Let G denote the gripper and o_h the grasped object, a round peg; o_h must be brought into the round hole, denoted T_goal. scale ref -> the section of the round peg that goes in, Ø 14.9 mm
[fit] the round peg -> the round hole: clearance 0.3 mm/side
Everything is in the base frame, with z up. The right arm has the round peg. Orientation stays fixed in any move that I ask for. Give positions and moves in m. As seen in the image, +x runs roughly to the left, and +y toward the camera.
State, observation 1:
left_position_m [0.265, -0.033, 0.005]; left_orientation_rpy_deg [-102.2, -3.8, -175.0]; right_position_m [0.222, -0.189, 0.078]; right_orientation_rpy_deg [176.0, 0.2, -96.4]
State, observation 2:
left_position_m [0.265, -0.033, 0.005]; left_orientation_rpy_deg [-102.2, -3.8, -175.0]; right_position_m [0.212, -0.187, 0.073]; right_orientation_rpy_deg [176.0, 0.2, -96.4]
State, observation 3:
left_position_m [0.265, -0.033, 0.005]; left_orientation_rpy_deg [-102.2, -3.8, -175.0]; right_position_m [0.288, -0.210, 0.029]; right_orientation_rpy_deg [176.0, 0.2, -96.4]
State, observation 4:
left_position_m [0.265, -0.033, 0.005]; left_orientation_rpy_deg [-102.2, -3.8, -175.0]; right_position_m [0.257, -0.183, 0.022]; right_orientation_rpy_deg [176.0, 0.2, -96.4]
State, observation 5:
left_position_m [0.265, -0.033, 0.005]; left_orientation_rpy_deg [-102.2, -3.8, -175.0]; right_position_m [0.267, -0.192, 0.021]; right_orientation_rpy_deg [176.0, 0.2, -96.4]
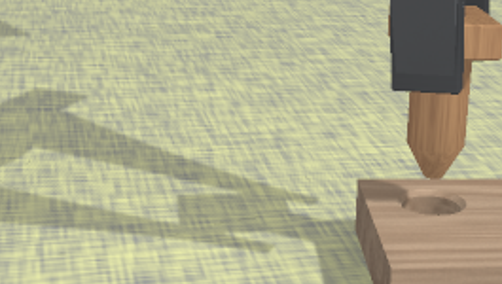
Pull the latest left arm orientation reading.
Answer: [-102.2, -3.8, -175.0]
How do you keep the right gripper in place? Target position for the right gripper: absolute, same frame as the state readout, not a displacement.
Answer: [0.267, -0.192, 0.021]
